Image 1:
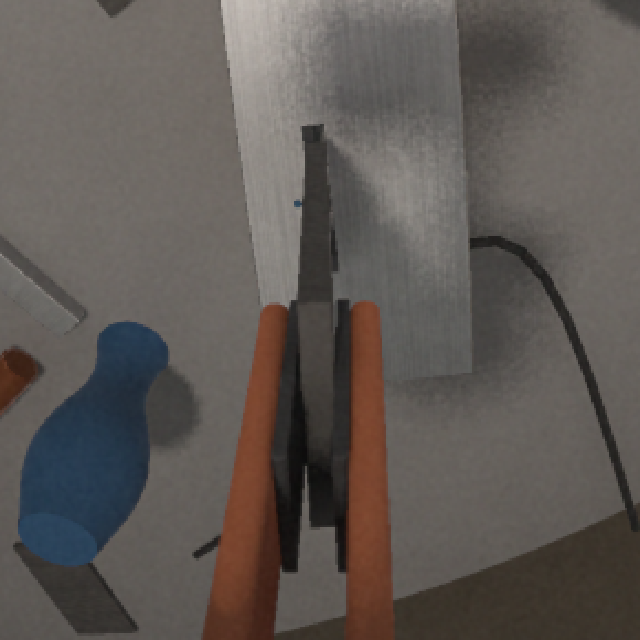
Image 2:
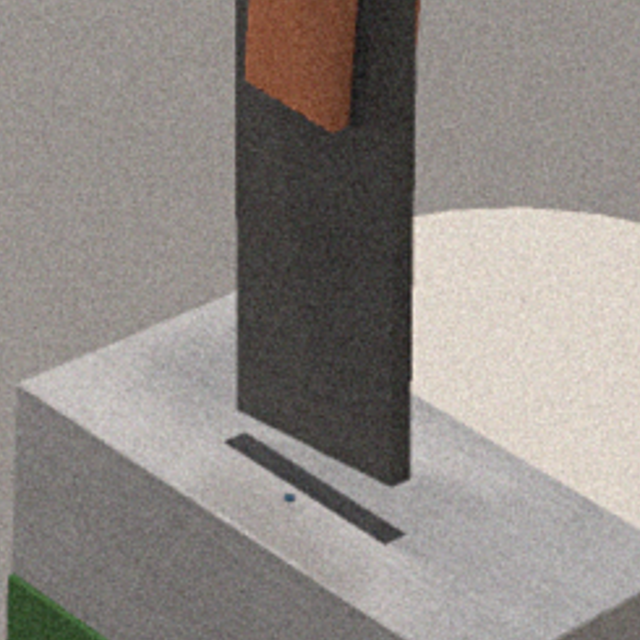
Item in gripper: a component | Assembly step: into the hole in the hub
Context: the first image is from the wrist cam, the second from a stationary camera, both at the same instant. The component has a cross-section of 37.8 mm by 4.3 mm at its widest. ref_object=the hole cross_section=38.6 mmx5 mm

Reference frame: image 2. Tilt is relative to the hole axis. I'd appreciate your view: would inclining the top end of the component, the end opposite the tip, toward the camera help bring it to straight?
Yes
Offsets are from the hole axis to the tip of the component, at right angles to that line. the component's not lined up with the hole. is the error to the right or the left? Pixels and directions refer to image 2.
to the right
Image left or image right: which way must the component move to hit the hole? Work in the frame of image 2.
Image left
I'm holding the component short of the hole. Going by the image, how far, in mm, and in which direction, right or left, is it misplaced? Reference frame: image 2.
0.9 mm, right
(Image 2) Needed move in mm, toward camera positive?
-0.9 mm
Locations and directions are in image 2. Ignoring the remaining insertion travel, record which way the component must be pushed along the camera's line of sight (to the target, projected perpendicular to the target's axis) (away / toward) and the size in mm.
Away, 0.9 mm
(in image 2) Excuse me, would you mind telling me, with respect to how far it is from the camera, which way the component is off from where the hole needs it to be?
Too near the camera
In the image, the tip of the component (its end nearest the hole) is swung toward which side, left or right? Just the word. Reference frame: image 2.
right
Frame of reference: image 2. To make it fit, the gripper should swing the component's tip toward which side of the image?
Left
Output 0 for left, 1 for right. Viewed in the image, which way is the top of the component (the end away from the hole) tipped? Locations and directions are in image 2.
0
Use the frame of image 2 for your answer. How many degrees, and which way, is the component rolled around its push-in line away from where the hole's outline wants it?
2.7° clockwise.
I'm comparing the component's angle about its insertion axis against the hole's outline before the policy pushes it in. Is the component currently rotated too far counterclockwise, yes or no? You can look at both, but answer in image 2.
No.
